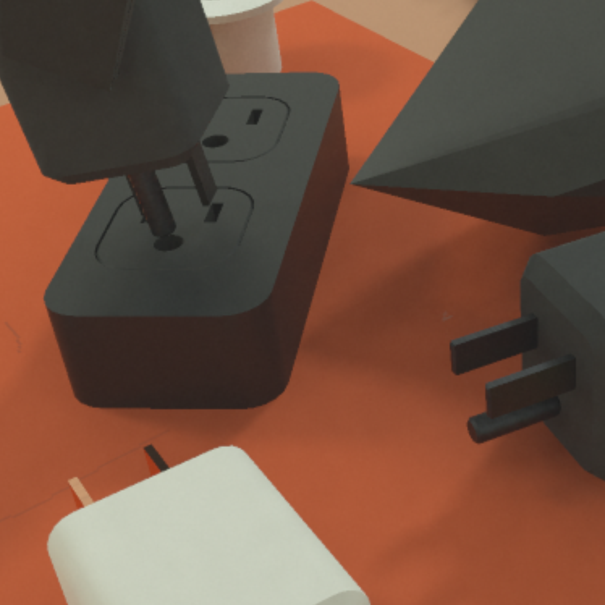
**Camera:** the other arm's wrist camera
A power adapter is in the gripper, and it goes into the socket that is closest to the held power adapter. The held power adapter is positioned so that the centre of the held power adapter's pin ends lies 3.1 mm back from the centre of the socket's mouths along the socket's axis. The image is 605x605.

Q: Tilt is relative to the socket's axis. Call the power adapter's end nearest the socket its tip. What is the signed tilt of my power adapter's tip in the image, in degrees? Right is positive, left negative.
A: 8°
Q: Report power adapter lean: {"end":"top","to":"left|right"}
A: {"end":"top","to":"left"}
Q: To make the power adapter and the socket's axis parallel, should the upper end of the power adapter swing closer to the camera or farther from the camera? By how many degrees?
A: Closer, 6°
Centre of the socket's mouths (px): [176, 226]
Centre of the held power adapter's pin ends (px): [173, 217]
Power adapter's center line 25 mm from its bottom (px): [126, 95]
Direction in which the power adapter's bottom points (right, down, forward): [0.22, 0.79, 0.58]
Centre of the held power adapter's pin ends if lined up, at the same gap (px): [173, 212]
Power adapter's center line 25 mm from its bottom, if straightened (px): [146, 96]
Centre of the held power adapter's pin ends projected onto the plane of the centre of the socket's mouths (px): [176, 230]
